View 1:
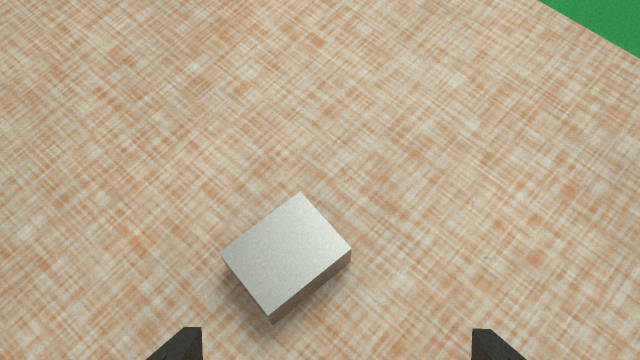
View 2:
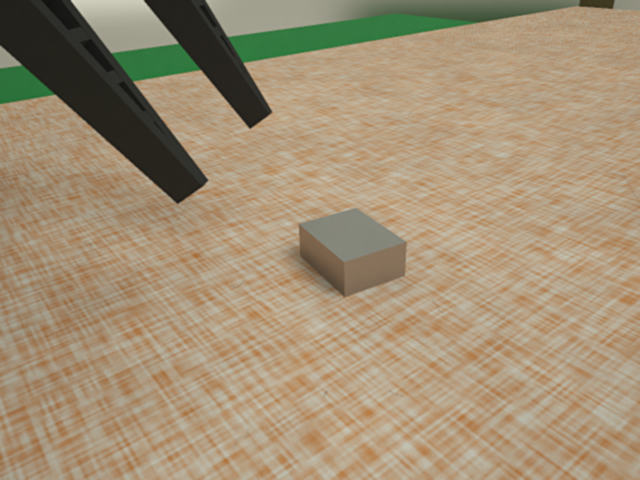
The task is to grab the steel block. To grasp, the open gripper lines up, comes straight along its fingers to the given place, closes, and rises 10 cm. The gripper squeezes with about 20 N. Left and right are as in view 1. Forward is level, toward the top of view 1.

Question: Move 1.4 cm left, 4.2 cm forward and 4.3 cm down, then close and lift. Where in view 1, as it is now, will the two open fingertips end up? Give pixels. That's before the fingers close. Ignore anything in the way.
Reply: (200, 245) and (389, 245)

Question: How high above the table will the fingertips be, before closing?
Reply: 1.0 cm

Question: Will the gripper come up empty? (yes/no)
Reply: no

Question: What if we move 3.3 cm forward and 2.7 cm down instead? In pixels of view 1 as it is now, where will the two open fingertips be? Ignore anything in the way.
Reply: (230, 252) and (440, 253)
